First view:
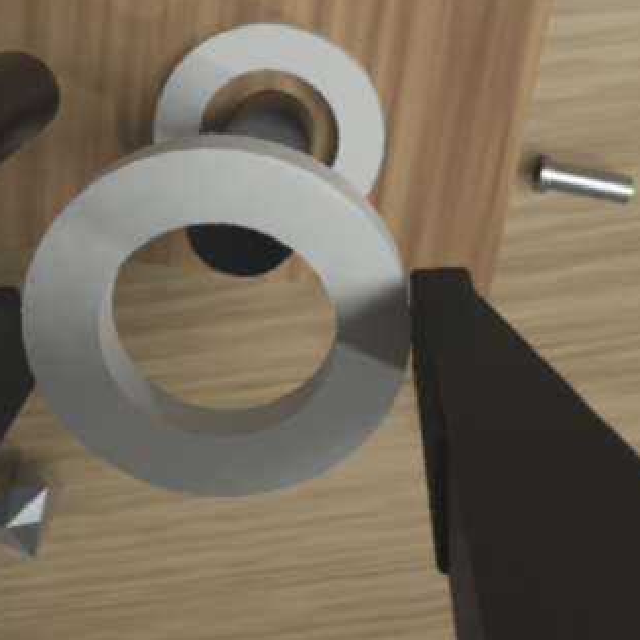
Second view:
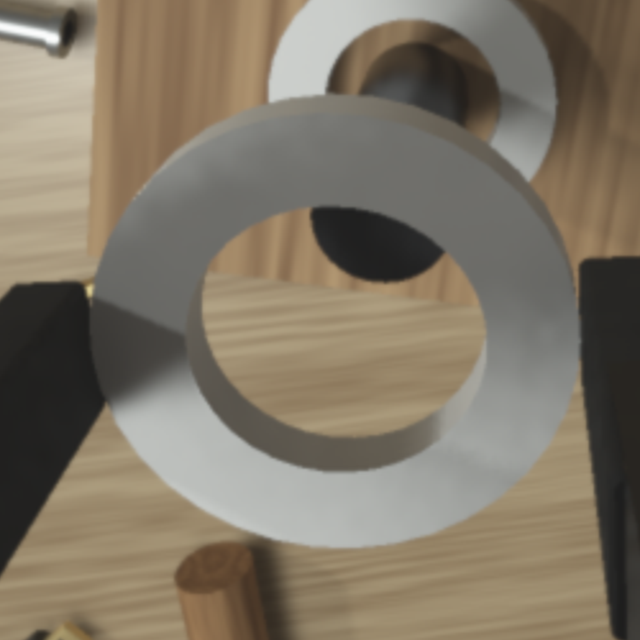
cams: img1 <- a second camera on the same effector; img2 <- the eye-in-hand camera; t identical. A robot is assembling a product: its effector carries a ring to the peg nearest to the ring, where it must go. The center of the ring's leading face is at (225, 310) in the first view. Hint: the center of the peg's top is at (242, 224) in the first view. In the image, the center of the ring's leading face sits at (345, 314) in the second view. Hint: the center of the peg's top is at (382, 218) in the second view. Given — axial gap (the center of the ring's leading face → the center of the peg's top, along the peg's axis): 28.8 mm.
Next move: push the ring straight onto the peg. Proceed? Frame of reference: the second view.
Yes. It's lined up and straight, so slide it straight on.
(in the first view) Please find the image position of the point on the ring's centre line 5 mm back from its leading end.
(220, 328)
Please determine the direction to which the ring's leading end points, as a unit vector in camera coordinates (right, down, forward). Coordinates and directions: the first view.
[-0.02, -0.29, 0.96]
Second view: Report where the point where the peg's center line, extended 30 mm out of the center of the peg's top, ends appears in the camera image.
(354, 327)
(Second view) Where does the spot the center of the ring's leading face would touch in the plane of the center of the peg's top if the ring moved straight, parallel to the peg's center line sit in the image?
(375, 211)
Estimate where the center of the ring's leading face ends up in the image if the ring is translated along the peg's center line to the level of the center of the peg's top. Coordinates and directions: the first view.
(248, 230)
